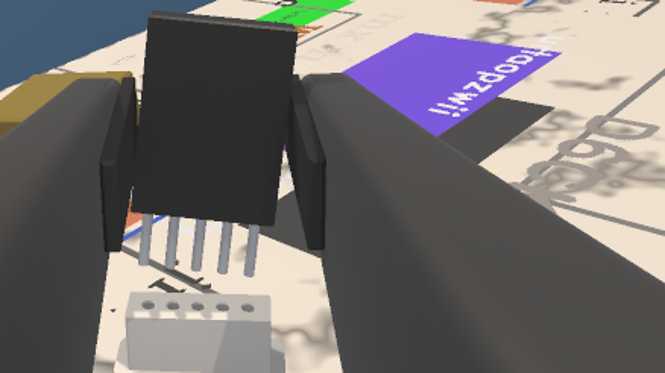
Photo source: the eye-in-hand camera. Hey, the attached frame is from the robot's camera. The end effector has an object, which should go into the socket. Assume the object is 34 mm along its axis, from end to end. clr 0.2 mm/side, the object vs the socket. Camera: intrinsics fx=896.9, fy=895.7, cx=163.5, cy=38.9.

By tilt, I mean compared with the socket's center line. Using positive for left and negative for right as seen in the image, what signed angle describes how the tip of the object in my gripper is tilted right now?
8°
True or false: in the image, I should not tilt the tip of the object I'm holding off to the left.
True
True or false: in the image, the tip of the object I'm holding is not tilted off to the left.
False
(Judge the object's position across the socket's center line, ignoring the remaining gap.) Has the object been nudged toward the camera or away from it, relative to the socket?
Toward it
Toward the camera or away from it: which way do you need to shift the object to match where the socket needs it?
Away
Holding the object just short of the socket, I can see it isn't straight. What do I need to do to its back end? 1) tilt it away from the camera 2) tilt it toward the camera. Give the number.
2
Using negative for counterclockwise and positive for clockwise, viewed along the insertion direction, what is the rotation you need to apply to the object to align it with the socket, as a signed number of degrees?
+4°
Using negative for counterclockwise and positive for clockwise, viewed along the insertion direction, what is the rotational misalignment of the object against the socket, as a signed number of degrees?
-4°
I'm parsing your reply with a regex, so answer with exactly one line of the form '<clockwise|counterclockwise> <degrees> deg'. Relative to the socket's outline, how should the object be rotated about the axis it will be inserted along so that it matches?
clockwise 4 deg
